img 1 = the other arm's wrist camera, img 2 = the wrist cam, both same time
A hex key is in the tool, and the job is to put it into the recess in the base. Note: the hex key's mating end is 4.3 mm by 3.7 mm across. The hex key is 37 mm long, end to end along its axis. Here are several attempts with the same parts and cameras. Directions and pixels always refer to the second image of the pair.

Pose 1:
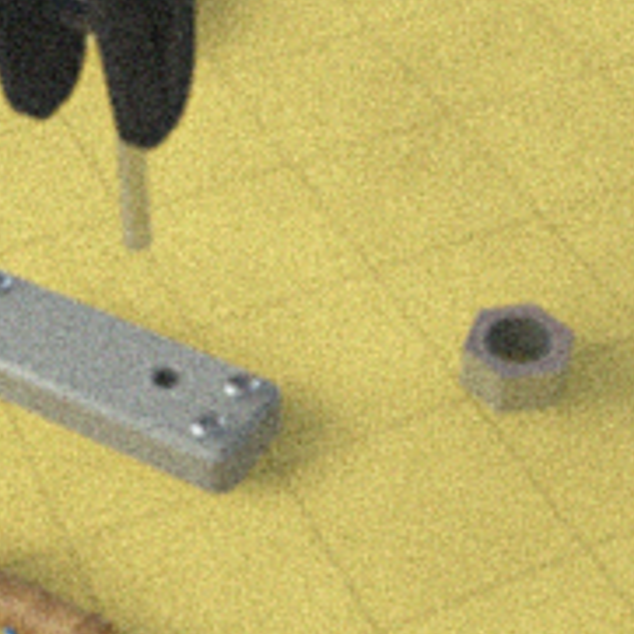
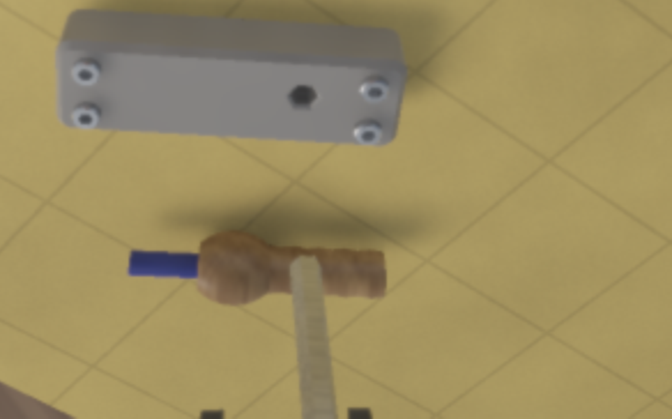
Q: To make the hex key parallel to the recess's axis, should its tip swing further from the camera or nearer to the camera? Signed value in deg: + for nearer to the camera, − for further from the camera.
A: 0
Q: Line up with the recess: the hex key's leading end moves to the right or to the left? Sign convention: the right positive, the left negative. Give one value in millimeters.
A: 1.0
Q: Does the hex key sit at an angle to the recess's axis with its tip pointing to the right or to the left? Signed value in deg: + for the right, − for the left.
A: -3
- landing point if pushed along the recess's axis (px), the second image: [298, 106]

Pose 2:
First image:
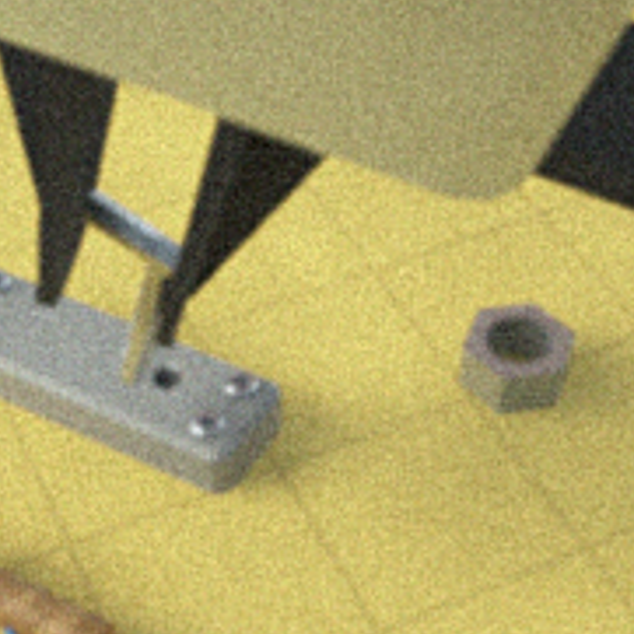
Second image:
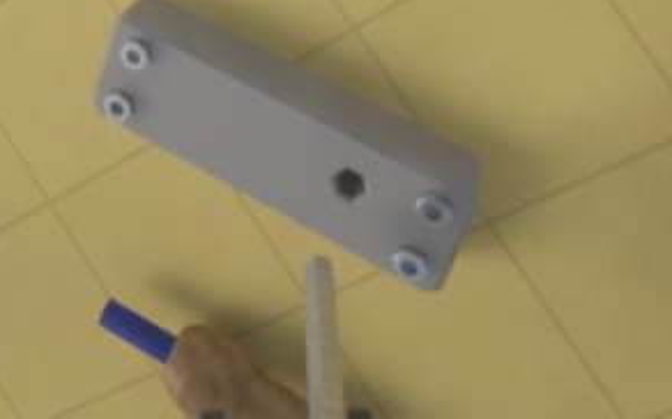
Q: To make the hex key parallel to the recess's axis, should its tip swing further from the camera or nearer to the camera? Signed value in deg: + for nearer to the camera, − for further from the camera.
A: -9
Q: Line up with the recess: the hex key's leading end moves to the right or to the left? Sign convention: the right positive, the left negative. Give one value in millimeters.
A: 0.7
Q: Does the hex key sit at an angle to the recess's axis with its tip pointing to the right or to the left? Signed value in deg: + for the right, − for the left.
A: -20
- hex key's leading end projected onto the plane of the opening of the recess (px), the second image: [330, 228]
